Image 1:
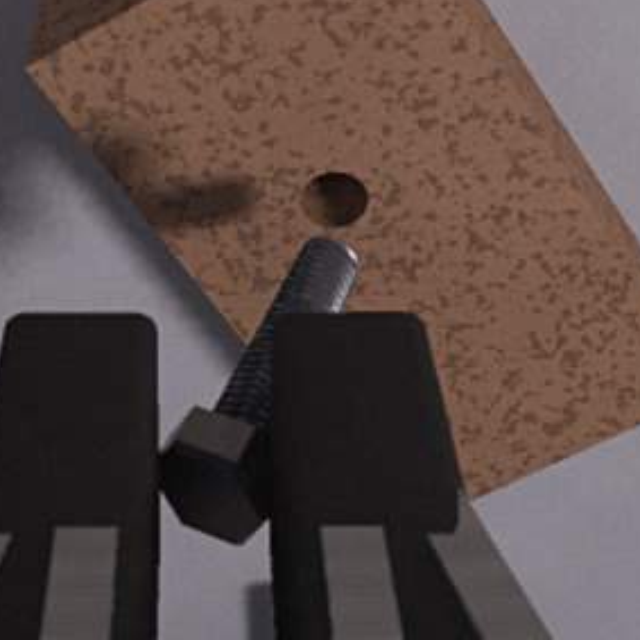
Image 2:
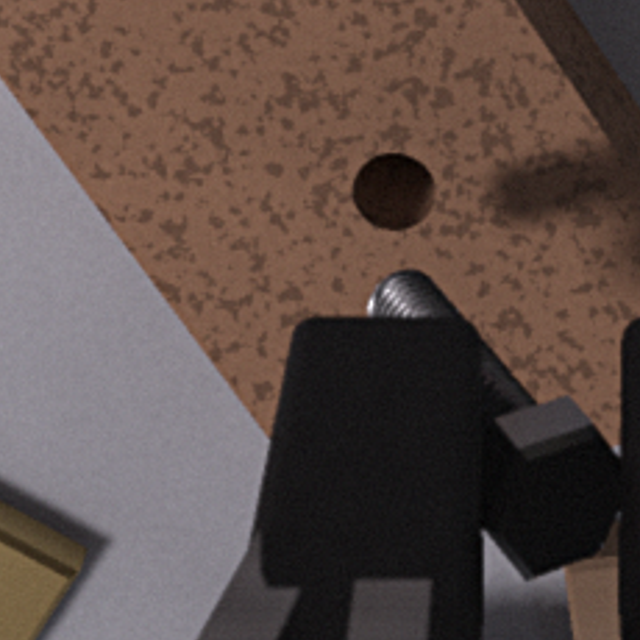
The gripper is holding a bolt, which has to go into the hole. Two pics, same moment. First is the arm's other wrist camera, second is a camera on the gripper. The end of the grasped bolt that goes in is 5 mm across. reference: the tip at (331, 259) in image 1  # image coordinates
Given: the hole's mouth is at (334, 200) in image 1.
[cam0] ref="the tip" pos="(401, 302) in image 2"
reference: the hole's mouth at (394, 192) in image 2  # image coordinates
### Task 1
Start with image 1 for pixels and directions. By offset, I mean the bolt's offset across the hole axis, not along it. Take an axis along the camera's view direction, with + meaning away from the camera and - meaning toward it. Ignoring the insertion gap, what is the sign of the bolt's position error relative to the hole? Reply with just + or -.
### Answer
-

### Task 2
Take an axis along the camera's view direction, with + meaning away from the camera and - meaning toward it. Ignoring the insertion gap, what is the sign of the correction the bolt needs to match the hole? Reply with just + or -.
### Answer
+

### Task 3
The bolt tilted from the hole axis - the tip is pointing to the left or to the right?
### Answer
Right

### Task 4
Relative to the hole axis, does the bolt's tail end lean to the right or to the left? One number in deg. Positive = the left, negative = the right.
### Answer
25.7
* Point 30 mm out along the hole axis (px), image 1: (376, 489)
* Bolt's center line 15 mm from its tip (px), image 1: (258, 398)
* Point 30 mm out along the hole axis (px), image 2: (350, 463)
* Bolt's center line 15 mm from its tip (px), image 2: (495, 420)
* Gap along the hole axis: 10.3 mm
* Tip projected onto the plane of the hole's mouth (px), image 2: (412, 223)
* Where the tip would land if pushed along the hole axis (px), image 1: (321, 177)
